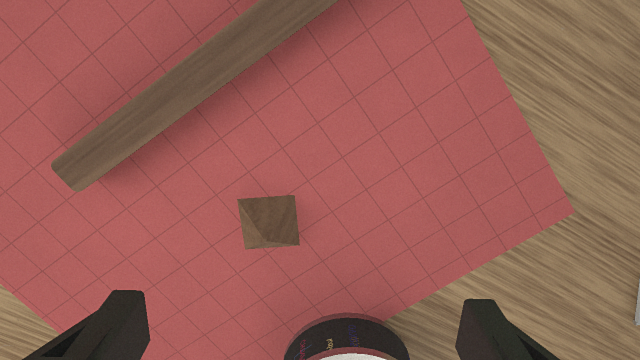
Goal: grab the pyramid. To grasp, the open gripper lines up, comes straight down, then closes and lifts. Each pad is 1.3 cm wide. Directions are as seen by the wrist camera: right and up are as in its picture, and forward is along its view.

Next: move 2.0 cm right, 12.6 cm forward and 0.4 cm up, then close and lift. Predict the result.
A finger hits the pyramid on the way in.

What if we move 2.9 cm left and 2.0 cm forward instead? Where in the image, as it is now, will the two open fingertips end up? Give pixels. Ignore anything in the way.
[77, 293] and [338, 300]

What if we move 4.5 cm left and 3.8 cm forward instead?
[61, 279] and [290, 285]

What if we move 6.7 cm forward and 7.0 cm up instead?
[216, 92] and [404, 100]

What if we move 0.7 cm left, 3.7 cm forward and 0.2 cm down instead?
[173, 286] and [401, 291]
